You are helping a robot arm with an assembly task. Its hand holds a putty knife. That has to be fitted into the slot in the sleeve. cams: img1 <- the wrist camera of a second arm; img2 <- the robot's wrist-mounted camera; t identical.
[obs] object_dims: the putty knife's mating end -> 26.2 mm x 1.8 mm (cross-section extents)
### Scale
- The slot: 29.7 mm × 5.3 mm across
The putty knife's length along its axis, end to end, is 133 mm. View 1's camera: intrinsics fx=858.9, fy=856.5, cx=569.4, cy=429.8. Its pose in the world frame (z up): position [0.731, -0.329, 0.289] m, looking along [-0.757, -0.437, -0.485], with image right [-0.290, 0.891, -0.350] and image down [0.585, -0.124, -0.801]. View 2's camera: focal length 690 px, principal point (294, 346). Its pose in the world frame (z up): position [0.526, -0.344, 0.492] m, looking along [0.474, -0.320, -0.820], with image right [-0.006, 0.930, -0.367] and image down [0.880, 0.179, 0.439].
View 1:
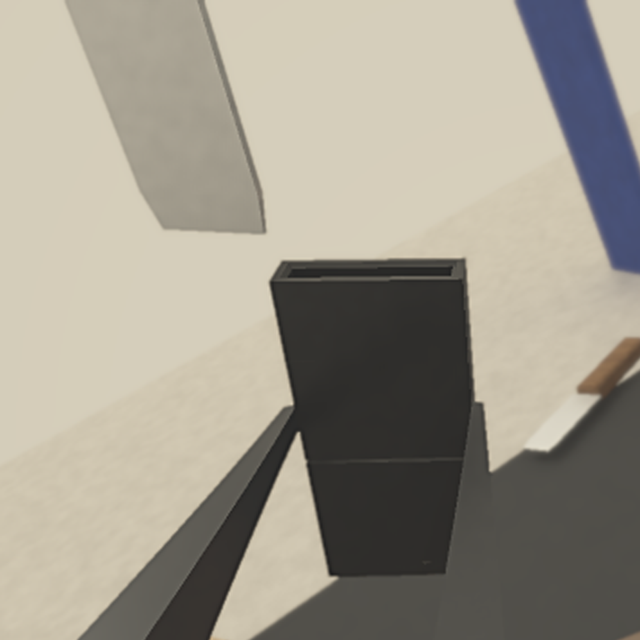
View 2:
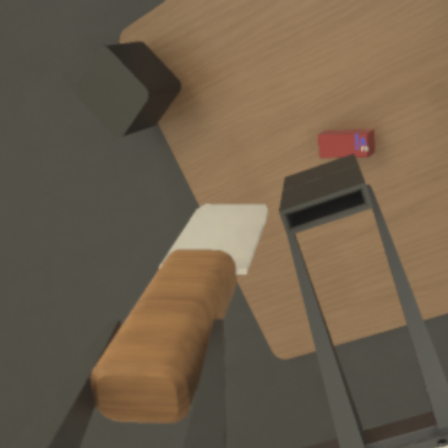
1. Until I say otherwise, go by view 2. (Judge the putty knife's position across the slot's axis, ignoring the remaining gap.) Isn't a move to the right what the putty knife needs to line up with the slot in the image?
Yes
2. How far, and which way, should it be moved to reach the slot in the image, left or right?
34.0 mm right
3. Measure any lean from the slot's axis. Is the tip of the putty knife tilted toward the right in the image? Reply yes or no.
yes
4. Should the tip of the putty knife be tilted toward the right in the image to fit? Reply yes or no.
no
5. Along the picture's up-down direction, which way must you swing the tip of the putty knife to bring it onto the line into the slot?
Downward
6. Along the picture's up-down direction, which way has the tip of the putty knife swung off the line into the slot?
Upward
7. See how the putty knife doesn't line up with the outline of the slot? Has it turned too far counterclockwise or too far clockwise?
clockwise
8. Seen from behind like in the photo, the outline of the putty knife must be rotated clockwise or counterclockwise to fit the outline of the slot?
counterclockwise
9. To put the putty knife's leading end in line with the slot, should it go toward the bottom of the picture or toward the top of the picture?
Down
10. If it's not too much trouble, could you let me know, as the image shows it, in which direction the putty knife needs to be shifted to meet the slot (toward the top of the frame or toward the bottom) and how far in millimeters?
Toward the bottom of the frame, 2.1 mm
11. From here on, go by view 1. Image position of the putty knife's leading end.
(214, 231)
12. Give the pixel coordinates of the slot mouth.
(370, 269)
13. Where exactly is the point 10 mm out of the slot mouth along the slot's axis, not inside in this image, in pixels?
(363, 216)
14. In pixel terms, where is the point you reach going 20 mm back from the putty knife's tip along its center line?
(177, 127)
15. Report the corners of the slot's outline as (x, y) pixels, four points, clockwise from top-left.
(291, 264), (452, 262), (450, 274), (284, 276)
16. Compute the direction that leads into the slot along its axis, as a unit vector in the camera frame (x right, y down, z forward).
[0.00, 0.83, 0.55]
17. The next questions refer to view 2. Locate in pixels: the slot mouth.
(325, 209)
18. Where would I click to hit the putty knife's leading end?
(235, 205)
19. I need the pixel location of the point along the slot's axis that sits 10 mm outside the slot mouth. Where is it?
(326, 215)
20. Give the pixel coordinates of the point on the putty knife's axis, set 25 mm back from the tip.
(224, 227)
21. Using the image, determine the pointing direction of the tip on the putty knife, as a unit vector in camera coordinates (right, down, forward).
[0.08, -0.48, 0.87]
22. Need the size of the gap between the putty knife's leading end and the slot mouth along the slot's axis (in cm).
0.28
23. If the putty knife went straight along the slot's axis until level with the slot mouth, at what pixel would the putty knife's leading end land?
(236, 204)
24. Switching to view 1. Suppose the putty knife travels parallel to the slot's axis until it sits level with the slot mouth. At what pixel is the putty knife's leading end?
(217, 245)
